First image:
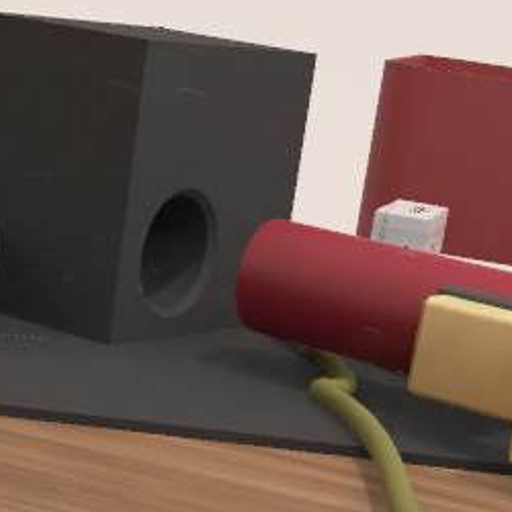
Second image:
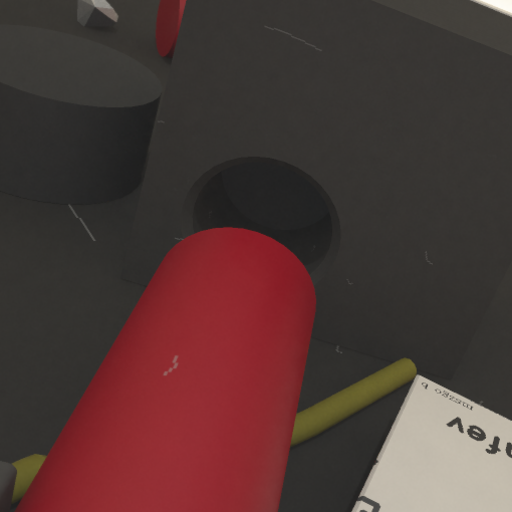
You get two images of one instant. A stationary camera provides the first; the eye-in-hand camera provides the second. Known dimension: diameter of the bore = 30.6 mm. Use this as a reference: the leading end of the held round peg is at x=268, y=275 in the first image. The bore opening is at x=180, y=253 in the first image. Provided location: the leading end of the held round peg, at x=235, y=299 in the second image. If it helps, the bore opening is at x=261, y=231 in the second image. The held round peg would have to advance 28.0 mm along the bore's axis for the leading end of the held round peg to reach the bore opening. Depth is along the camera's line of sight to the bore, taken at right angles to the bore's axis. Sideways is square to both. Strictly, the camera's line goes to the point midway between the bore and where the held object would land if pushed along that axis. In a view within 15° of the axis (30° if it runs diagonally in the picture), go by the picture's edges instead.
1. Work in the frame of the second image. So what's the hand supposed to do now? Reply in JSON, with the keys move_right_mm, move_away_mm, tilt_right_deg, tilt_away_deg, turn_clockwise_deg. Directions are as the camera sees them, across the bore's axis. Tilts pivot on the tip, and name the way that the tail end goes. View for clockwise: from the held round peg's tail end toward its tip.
{"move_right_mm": 0.0, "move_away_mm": 0.0, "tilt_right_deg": 0, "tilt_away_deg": 0, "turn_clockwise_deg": 0}
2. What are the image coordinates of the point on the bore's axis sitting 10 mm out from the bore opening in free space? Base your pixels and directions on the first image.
x=210, y=261
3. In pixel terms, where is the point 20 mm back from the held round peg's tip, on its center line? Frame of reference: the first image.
x=335, y=292
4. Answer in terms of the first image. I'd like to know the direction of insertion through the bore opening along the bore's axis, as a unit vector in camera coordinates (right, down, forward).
[-0.80, -0.28, 0.52]
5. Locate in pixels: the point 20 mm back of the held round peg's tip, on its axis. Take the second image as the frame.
x=211, y=365
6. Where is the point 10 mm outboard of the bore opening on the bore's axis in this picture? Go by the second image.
x=253, y=253
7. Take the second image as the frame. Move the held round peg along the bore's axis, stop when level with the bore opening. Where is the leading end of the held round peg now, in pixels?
x=261, y=231
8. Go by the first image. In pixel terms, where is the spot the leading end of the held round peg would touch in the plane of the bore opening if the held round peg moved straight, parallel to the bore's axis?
x=180, y=253
